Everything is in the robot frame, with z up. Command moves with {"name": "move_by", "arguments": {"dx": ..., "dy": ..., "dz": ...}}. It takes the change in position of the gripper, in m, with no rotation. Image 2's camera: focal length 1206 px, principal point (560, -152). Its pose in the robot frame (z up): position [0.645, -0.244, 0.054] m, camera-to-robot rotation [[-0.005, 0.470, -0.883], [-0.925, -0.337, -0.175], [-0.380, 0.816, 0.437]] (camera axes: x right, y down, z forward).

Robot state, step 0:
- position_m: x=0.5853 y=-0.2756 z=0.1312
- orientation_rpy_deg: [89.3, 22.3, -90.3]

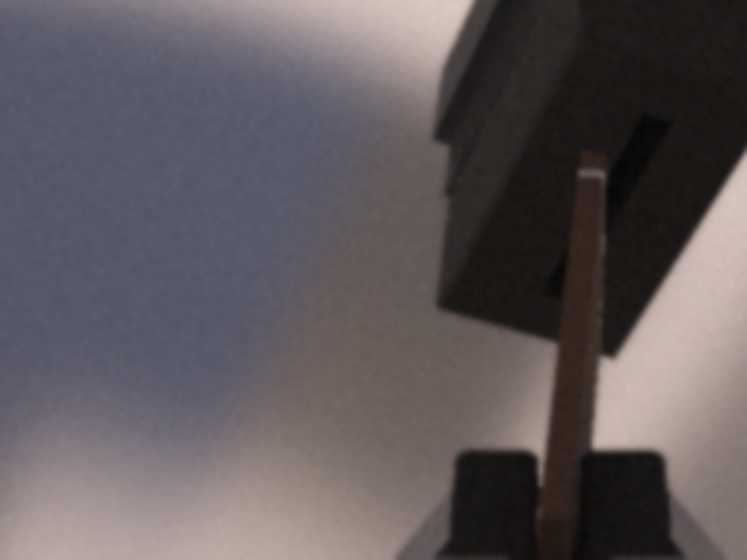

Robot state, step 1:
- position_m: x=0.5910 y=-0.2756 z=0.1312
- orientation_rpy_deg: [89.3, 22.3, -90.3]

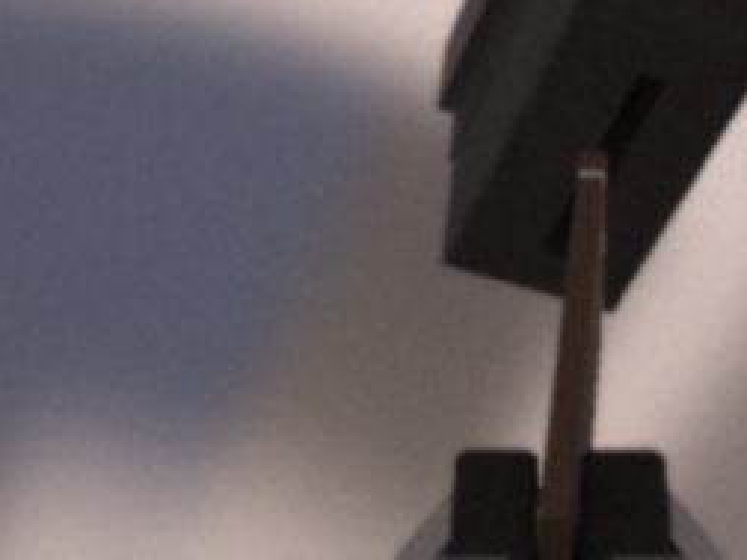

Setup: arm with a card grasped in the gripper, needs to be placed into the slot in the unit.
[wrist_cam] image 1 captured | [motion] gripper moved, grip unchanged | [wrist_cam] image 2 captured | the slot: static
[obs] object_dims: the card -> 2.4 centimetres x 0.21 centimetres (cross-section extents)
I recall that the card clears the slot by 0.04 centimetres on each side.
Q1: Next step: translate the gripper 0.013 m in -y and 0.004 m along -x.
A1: {"name": "move_by", "arguments": {"dx": -0.0040, "dy": -0.0130, "dz": 0.0000}}
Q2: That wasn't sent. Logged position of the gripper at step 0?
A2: x=0.5853 y=-0.2756 z=0.1312
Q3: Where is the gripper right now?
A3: x=0.5910 y=-0.2756 z=0.1312
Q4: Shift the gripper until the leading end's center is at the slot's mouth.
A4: {"name": "move_by", "arguments": {"dx": -0.0113, "dy": -0.0015, "dz": 0.0005}}
